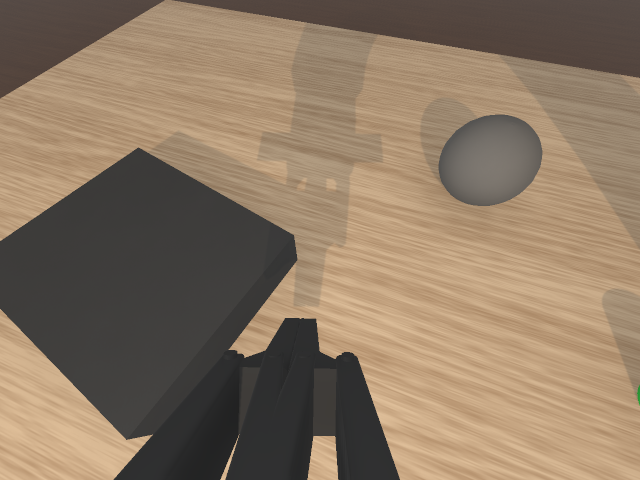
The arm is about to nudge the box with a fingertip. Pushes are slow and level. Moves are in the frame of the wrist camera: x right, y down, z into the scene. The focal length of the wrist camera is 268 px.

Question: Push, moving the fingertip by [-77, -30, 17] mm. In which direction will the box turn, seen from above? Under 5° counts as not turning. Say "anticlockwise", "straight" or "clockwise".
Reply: straight

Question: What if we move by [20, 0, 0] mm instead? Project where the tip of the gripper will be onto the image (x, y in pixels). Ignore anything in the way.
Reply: [336, 338]

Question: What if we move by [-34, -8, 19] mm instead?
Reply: [246, 314]

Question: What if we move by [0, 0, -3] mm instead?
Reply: [299, 340]

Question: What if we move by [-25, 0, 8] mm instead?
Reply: [257, 333]

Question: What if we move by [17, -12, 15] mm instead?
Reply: [329, 309]
